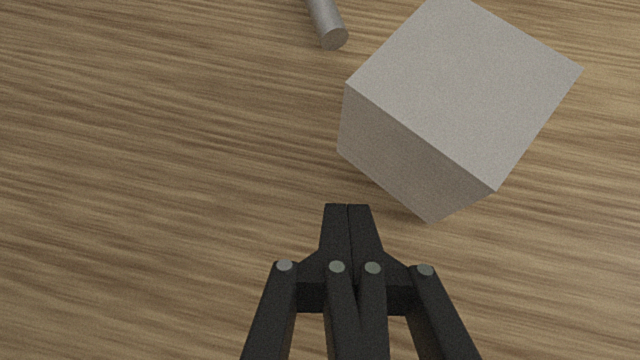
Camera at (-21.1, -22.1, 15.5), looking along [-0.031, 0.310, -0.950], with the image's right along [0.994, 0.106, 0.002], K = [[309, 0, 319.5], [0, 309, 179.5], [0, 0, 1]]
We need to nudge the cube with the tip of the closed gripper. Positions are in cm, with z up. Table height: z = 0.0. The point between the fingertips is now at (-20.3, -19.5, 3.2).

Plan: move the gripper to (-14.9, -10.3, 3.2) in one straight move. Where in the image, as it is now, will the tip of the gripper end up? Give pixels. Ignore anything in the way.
(469, 45)

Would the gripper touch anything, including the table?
Yes.

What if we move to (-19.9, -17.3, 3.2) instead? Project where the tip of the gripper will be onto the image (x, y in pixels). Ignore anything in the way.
(360, 167)

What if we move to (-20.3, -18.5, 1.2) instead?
(344, 204)
